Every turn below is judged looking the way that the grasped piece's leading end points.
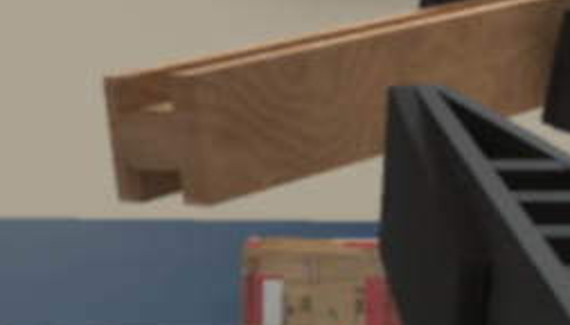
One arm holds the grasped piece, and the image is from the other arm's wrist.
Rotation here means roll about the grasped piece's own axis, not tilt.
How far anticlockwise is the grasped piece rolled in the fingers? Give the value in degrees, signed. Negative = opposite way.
-18
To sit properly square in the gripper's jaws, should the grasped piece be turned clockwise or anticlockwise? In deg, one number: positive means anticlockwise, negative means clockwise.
18
